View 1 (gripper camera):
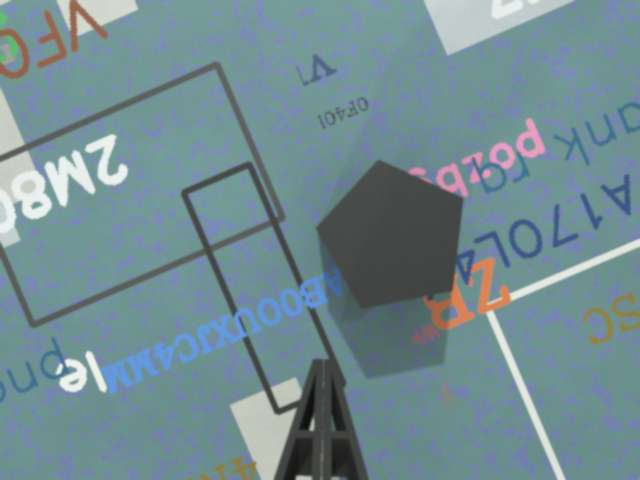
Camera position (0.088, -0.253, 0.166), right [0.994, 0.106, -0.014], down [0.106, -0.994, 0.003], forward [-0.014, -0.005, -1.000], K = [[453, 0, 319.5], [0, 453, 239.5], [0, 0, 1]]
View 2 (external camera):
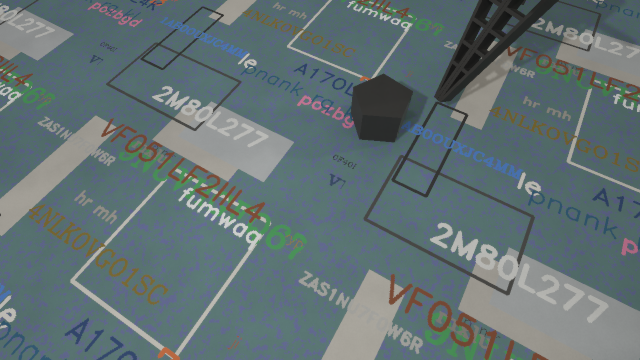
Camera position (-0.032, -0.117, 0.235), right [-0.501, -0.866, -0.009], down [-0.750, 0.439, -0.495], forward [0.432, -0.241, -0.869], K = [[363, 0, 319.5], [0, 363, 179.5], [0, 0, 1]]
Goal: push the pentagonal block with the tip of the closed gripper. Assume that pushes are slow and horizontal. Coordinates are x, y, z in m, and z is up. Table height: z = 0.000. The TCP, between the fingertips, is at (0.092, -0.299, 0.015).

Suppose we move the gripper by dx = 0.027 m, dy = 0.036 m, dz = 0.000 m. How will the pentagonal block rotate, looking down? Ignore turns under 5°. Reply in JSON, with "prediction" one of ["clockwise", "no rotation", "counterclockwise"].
{"prediction": "counterclockwise"}
